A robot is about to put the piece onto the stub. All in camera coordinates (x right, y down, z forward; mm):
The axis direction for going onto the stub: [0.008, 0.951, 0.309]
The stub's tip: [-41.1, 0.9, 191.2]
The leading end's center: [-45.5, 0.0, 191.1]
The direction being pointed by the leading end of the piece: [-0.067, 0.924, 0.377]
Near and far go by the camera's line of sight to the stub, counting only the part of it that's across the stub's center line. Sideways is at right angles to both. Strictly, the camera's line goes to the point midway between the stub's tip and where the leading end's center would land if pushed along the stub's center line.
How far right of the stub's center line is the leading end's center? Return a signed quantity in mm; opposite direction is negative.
-4.3
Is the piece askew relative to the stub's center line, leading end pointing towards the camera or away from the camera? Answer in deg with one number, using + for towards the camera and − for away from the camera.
-5.1
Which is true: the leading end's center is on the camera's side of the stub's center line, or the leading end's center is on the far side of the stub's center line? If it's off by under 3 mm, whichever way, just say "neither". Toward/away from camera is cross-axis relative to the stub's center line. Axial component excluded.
neither
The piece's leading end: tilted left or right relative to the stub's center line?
Left
